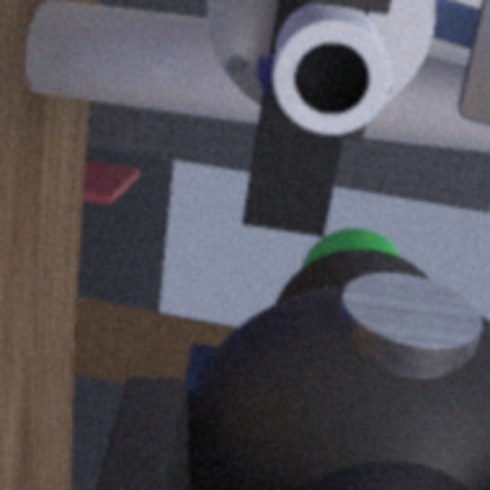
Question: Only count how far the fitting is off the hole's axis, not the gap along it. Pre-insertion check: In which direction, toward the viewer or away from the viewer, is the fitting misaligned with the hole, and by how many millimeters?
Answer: Away from the viewer, 12.0 mm
